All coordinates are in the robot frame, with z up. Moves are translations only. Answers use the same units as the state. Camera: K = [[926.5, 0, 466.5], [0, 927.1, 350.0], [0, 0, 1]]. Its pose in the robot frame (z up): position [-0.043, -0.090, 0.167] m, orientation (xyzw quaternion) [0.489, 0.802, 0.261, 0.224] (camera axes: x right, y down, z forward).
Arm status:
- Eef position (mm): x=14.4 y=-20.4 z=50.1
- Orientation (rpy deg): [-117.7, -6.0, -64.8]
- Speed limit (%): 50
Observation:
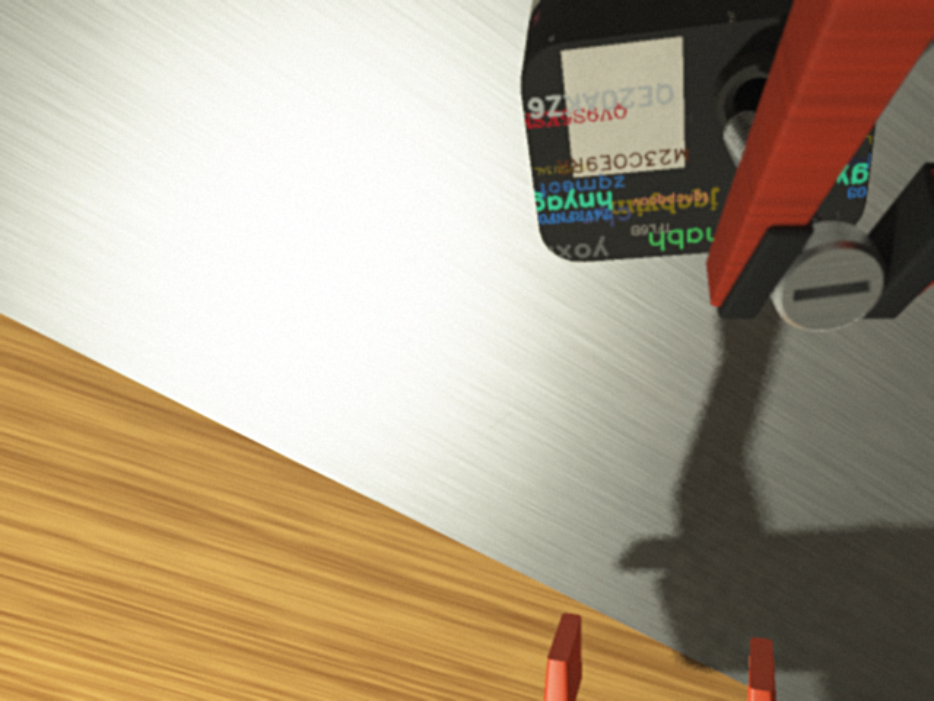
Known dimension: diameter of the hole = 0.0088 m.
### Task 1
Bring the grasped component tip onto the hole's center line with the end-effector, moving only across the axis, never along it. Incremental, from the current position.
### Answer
x=-2.4 y=2.8 z=0.0

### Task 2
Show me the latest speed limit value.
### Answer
50%

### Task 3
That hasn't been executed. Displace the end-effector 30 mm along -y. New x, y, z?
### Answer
x=14.4 y=-50.4 z=50.1
